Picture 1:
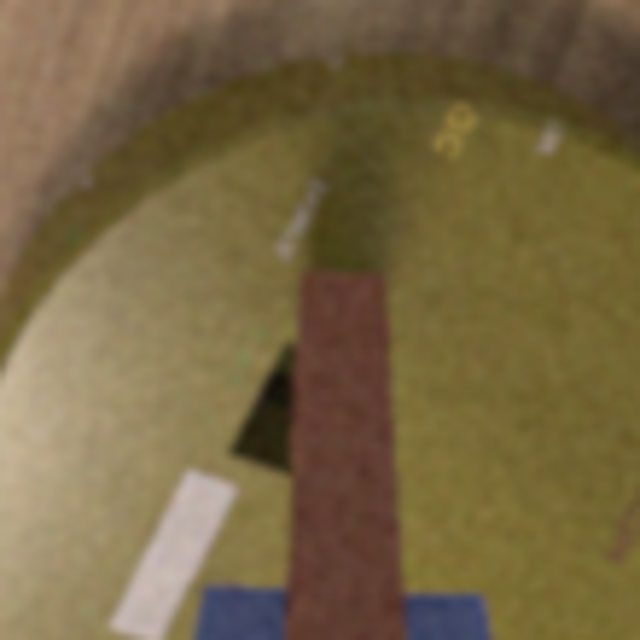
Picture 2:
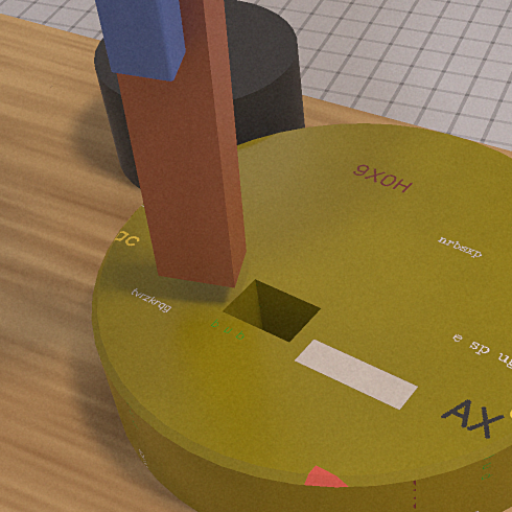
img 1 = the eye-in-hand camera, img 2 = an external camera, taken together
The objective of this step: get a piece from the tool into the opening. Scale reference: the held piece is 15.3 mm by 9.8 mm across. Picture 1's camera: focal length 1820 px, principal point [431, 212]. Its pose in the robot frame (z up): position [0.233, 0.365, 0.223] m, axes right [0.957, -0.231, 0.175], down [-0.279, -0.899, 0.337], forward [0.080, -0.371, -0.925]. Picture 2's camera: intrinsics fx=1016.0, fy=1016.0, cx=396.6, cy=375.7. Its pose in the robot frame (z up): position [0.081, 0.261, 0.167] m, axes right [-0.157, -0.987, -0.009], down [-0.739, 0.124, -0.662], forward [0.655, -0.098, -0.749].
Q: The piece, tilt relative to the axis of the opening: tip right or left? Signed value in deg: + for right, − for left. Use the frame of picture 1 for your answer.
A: 8.2
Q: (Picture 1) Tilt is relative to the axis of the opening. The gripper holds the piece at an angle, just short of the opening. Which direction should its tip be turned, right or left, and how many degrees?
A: Left, 8.2 degrees
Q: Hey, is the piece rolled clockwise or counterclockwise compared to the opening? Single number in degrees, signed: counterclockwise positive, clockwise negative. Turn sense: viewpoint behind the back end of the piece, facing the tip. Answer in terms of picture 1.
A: 23.1
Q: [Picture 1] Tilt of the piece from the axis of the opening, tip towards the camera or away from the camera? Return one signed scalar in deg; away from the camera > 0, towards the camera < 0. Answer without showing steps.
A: -3.0
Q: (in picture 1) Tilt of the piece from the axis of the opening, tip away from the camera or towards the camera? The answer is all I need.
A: towards
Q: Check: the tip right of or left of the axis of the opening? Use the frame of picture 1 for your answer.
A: right
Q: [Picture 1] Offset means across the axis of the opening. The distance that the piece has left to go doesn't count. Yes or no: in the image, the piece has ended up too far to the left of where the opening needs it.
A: No
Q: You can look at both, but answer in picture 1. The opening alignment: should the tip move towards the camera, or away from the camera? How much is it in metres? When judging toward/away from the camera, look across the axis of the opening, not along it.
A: away, 0.012 m
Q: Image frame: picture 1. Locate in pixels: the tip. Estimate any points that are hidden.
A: [339, 329]
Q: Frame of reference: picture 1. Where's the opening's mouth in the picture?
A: [296, 412]
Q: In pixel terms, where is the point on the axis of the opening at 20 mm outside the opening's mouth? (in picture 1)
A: [315, 491]
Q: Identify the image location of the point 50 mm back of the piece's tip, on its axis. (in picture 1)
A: [340, 591]
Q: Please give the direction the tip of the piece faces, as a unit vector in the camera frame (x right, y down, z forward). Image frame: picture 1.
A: [-0.05, -0.42, 0.91]
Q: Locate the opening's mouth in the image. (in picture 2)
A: [271, 309]
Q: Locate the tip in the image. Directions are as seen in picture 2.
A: [203, 264]
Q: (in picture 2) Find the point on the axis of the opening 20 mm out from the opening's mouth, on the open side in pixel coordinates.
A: [260, 233]
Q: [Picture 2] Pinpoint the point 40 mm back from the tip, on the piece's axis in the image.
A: [180, 109]
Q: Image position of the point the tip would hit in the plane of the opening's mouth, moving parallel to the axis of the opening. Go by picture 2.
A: [208, 290]
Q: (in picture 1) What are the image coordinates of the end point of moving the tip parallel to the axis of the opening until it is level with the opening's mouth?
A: [331, 305]
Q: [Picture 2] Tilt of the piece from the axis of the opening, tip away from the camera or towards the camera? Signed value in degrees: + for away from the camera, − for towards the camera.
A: 8.4
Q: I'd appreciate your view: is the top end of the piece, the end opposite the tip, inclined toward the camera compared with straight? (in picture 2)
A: Yes
